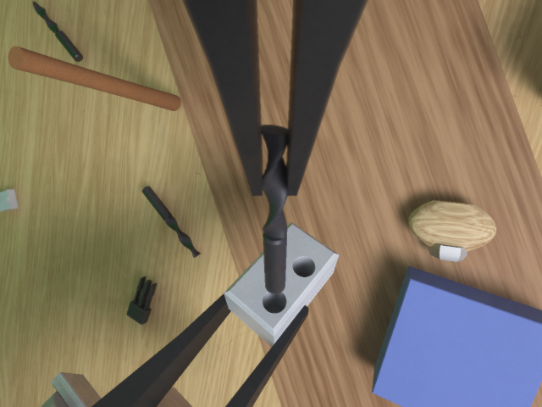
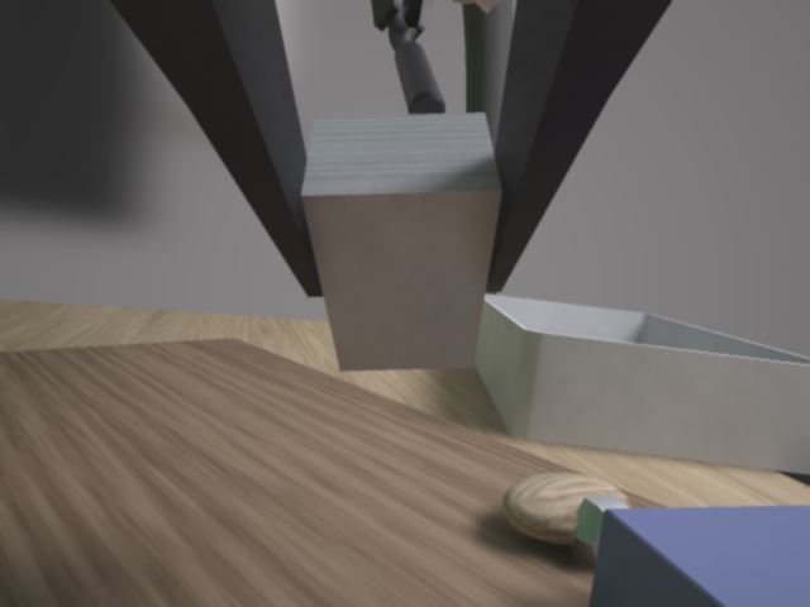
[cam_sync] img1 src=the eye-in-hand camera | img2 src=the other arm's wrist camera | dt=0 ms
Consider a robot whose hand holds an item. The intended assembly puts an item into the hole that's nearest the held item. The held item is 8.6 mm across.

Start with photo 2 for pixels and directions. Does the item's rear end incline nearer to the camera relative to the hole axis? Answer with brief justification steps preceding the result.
Leading end at (427, 111)
50 mm back along its center line: (403, 38)
If it were straight, that would be at (419, 18)
The difference has a component of 16.3 px further from the camera
At about 3.52 px/mm, that's 16.3 / 3.52 = 4.6 mm
Its rear end leans asin(4.6 / 50) = 5° that way, so its leading end points nearer to the camera
Answer: No
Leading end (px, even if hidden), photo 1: (275, 285)
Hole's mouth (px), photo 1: (274, 301)
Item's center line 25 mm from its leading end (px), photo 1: (275, 250)
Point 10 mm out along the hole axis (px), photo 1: (274, 293)
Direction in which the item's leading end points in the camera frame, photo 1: [0.01, 0.71, 0.71]
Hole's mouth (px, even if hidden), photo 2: (430, 161)
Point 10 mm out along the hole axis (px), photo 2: (428, 133)
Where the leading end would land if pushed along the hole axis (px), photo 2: (432, 161)
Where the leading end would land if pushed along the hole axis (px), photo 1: (275, 301)
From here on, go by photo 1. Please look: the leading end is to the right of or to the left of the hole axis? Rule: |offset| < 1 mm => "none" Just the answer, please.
none
